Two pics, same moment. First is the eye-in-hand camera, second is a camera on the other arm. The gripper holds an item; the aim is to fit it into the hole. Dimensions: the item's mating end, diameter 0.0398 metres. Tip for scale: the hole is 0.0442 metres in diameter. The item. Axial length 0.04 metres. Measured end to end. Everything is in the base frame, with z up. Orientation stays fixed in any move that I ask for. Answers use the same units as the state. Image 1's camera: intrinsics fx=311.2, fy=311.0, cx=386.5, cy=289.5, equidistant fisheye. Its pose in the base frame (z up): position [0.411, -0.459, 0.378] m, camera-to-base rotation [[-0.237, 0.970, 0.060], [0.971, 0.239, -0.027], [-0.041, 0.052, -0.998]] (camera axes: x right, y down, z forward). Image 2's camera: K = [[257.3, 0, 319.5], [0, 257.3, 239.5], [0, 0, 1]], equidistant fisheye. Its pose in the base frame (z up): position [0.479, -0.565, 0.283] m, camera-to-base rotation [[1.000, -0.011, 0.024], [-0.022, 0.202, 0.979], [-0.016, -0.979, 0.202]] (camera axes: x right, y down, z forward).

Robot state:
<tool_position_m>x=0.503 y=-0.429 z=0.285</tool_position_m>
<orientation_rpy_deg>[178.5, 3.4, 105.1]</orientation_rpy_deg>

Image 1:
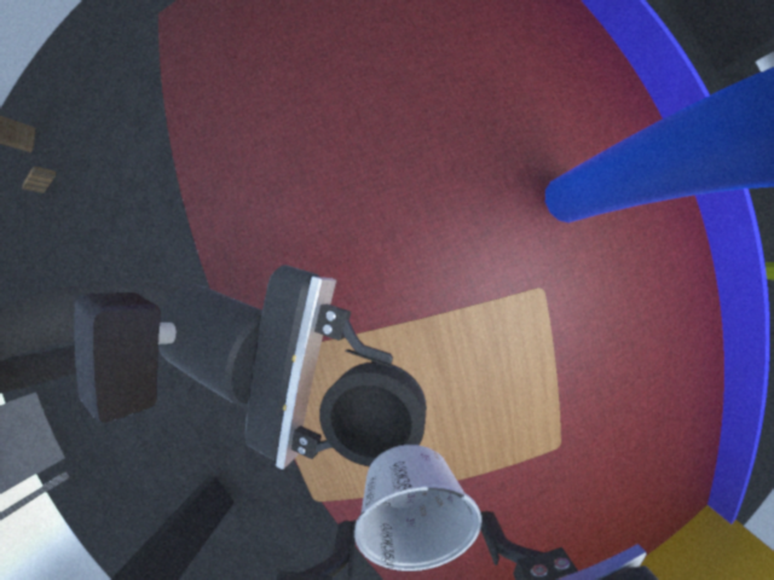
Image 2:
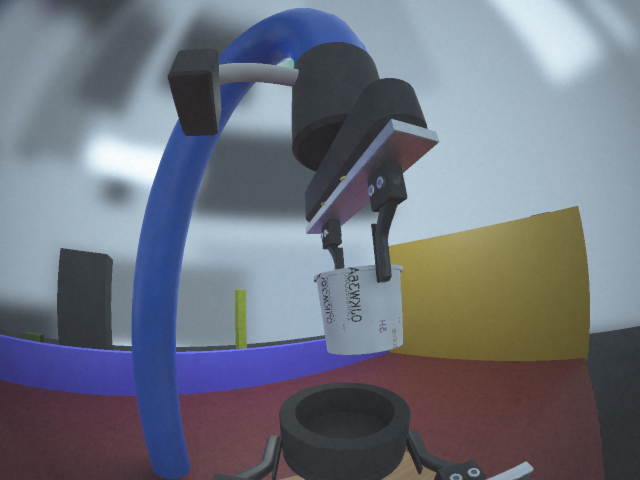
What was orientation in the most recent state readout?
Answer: [178.5, 3.4, 105.1]

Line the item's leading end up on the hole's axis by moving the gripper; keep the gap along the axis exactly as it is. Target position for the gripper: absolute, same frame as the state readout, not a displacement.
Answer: x=0.489 y=-0.455 z=0.282

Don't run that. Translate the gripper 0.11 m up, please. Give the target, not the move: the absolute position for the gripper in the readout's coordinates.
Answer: x=0.503 y=-0.429 z=0.395
